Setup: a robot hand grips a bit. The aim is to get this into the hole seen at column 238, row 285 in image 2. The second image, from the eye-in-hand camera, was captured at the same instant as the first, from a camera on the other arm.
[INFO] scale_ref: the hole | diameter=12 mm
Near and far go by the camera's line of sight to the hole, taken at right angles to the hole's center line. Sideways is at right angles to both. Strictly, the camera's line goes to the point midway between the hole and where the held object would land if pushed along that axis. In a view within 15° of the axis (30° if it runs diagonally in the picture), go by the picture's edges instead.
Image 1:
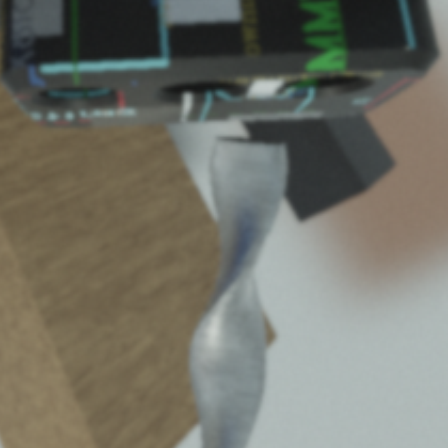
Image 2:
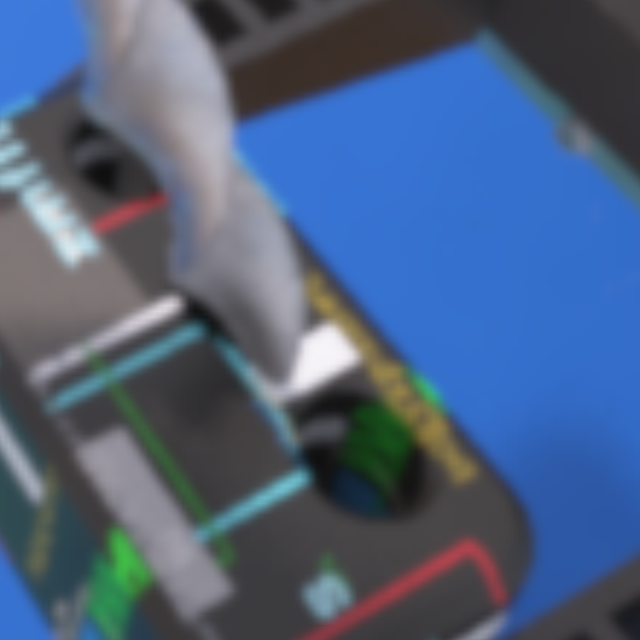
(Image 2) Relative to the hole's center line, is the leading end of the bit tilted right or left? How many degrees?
19 deg right

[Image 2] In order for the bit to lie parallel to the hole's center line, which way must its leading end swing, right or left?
left

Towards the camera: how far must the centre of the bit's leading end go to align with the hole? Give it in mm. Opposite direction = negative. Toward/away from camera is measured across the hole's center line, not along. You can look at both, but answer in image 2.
-7.7

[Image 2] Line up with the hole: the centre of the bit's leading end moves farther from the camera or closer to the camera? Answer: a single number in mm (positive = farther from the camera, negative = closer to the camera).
7.7

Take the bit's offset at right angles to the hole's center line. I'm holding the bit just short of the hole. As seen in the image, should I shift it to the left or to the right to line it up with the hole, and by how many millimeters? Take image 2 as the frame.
To the left, 3.3 mm

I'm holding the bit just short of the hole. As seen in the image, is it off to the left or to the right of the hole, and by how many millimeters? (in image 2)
To the right, 3.3 mm
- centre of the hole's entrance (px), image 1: [199, 92]
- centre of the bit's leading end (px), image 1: [250, 140]
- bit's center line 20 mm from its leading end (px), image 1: [236, 277]
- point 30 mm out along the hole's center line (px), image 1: [219, 321]
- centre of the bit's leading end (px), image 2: [262, 331]
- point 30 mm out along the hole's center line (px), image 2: [289, 110]
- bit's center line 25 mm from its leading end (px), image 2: [200, 196]
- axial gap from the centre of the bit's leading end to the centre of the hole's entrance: 6.6 mm
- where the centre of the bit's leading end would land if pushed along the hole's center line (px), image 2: [251, 366]
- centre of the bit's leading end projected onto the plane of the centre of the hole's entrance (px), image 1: [245, 96]
